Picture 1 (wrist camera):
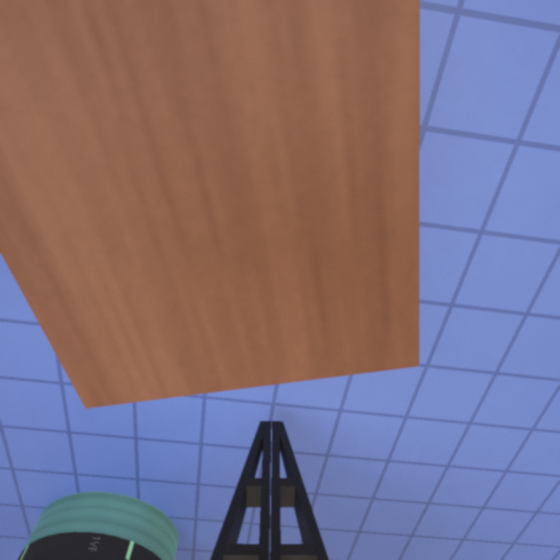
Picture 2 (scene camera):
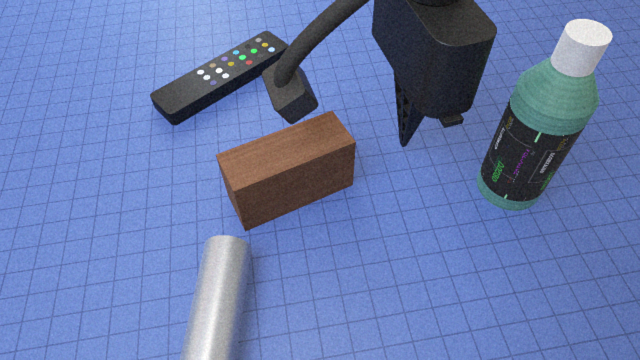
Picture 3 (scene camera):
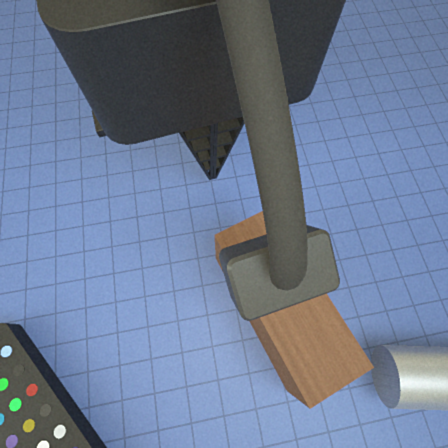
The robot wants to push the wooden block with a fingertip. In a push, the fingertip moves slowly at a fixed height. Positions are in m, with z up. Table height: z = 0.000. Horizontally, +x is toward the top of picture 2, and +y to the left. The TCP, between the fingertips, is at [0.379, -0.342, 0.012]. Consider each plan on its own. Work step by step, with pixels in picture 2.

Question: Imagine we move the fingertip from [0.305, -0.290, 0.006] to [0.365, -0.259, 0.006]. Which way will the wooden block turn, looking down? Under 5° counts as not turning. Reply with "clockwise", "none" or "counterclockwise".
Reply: Center of mass: [288, 170]
Path: [350, 212] to [315, 159]
Looking along the push, its line passes 0.035 m right of the center of mass.
Pushing on the right turns it counterclockwise.
Answer: counterclockwise

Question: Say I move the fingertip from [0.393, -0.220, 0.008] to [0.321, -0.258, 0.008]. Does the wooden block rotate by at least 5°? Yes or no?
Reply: Center of mass: [288, 170]
Path: [276, 137] to [314, 197]
Looking along the push, its line passes 0.013 m left of the center of mass.
Pushing on the left turns it clockwise.
Answer: Yes

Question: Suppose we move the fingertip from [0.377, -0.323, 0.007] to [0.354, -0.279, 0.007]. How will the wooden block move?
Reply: Center of mass: [288, 170]
Path: [382, 149] to [337, 168]
Looking along the push, its line passes 0.001 m left of the center of mass.
That leaves almost no lever to turn it.
Answer: It slides along with almost no turn.

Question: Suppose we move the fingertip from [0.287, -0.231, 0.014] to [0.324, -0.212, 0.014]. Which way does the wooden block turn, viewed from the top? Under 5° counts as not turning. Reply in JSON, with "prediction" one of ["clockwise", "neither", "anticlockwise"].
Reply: Center of mass: [288, 170]
Path: [282, 226] to [262, 190]
Looking along the push, its line passes 0.025 m left of the center of mass.
Pushing on the left turns it clockwise.
Answer: {"prediction": "clockwise"}

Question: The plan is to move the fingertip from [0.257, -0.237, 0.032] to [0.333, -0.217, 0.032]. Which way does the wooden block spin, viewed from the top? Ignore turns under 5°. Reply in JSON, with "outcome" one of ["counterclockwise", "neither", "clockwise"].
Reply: Center of mass: [288, 170]
Path: [285, 248] to [266, 170]
Looking along the push, its line passes 0.019 m left of the center of mass.
Pushing on the left turns it clockwise.
Answer: {"outcome": "clockwise"}

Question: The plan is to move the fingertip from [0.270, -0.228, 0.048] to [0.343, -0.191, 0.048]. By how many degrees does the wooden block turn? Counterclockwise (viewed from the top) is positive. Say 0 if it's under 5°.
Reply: Center of mass: [288, 170]
Path: [272, 222] to [234, 149]
Looking along the push, its line passes 0.036 m left of the center of mass.
Pushing on the left turns it clockwise.
Answer: -44

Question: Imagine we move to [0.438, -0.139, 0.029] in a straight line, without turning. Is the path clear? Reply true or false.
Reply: Path of the gripper's tip: [402, 144] to [197, 90]
Height above the table: 0.012 m to 0.029 m
Nothing is in the way.
Answer: true

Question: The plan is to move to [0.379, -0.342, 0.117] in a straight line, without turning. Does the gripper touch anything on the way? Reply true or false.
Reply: Path of the gripper's tip: [402, 144] to [420, 54]
Height above the table: 0.012 m to 0.117 m
Nothing is in the way.
Answer: false
